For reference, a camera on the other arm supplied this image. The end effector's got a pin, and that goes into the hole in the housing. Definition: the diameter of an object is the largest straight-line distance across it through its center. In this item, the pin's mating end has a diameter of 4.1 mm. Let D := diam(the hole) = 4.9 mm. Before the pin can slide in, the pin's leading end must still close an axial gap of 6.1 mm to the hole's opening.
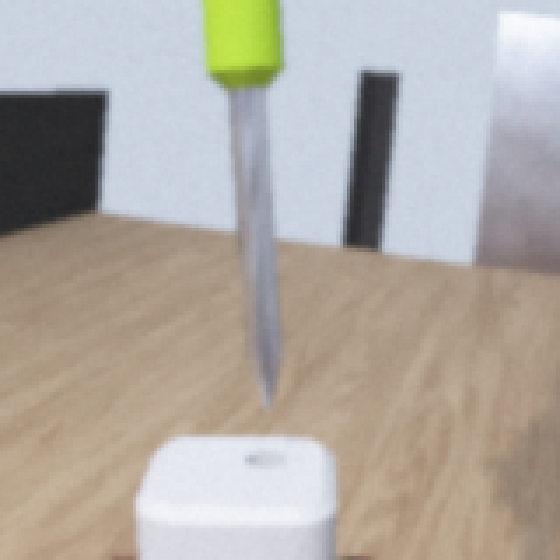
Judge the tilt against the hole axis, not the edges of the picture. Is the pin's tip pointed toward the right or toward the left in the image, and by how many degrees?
Toward the right, 3°
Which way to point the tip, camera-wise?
Away from the camera.
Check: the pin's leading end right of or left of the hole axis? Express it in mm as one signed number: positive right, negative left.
+0.2
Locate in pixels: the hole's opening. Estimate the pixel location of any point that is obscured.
(266, 460)
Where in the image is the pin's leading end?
(268, 409)
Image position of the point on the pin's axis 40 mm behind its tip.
(243, 44)
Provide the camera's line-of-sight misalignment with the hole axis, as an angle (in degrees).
67 degrees
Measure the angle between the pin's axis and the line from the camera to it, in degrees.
76 degrees
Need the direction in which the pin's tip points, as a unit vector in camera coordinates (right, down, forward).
[0.06, 1.00, 0.00]
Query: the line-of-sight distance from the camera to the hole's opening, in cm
11.6 cm
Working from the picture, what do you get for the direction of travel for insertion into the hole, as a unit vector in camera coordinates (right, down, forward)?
[0.00, 0.99, 0.11]
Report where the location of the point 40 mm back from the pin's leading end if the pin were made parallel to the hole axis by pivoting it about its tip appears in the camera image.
(266, 41)
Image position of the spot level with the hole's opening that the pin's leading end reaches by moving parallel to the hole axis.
(268, 459)
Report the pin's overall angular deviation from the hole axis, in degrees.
8 degrees
